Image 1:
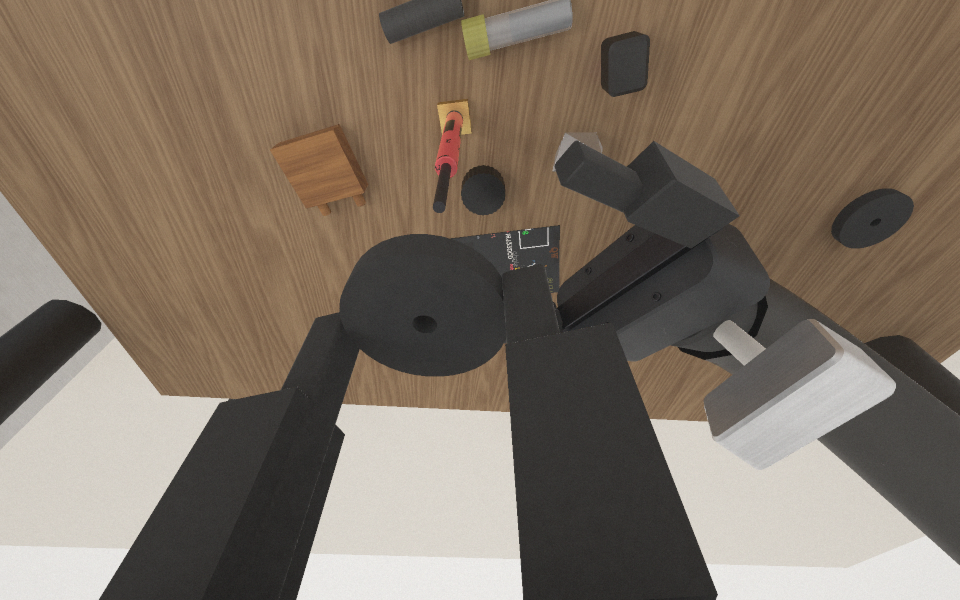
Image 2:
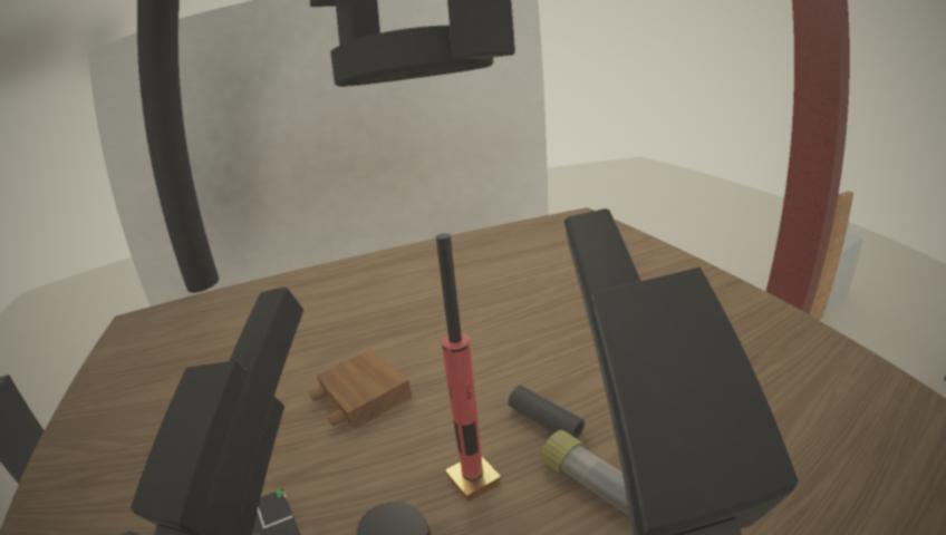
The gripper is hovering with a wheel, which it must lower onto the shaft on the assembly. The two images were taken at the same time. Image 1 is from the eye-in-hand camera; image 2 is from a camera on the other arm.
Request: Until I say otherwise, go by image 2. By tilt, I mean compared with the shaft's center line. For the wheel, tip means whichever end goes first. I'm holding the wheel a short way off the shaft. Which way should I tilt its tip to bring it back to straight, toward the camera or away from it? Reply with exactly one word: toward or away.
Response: away
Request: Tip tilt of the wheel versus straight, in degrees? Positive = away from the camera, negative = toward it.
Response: -2°
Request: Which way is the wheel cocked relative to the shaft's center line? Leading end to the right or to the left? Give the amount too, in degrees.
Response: right, 1 deg
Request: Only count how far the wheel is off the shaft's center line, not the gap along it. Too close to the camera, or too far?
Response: Too close.
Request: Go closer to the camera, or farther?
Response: Farther.
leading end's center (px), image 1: [429, 301]
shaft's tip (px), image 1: [439, 207]
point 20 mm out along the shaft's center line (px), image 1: [434, 230]
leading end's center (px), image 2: [414, 74]
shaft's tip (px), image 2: [443, 235]
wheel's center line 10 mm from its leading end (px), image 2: [410, 44]
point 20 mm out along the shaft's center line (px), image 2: [437, 182]
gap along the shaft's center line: 57.6 mm
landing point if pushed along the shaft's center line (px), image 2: [432, 239]
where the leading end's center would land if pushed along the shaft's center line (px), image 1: [442, 217]
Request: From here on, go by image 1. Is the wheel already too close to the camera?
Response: No
